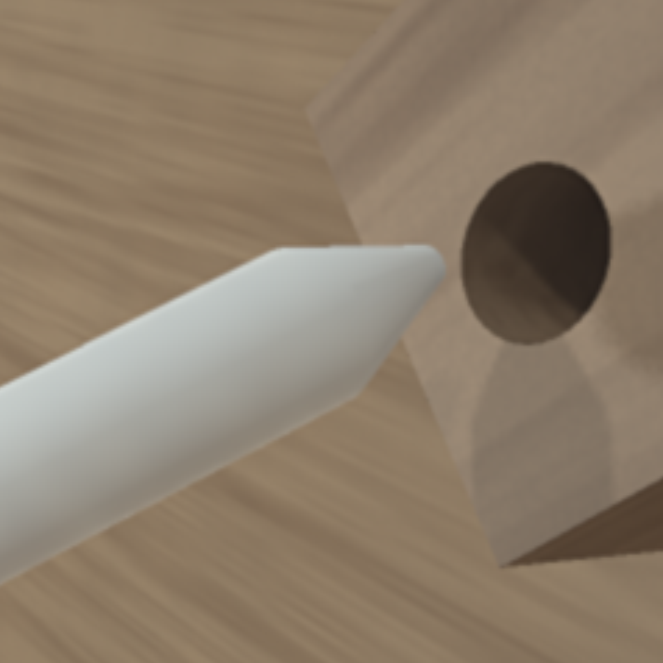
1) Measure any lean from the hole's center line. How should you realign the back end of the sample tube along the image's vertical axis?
Tilt it up
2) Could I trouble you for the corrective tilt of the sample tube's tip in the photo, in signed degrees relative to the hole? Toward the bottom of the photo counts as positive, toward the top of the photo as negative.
+22°
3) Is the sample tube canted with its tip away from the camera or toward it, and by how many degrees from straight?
Tip toward the camera, 2°
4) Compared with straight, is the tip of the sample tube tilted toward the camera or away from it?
The tip is tilted 2° toward the camera.
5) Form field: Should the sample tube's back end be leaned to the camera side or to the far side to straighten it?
The back end should be leaned 2° to the camera side.
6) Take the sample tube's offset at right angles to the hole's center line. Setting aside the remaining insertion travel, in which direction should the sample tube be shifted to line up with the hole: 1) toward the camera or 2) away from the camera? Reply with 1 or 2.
1
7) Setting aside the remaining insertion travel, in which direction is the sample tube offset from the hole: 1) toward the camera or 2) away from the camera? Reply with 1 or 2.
2
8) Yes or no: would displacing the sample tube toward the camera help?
Yes
